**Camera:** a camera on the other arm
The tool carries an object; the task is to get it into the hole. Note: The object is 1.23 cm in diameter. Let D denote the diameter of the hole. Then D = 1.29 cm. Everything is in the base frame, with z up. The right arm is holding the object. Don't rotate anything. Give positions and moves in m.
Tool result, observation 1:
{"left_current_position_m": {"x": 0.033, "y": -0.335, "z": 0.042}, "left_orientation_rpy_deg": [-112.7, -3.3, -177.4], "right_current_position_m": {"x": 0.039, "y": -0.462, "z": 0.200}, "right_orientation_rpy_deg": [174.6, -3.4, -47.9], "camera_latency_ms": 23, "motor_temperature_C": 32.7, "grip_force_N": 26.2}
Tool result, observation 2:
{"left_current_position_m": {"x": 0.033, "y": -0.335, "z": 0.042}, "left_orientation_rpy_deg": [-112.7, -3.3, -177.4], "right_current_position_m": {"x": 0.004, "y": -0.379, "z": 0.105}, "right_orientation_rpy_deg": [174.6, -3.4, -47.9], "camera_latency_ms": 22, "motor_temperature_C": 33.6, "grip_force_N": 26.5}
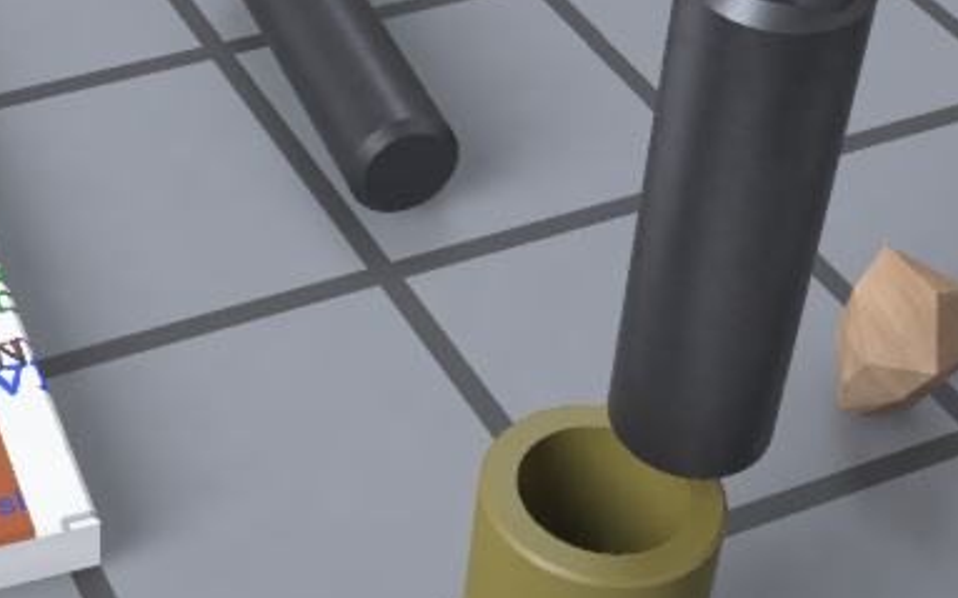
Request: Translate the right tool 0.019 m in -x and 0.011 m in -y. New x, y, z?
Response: {"x": -0.015, "y": -0.390, "z": 0.105}
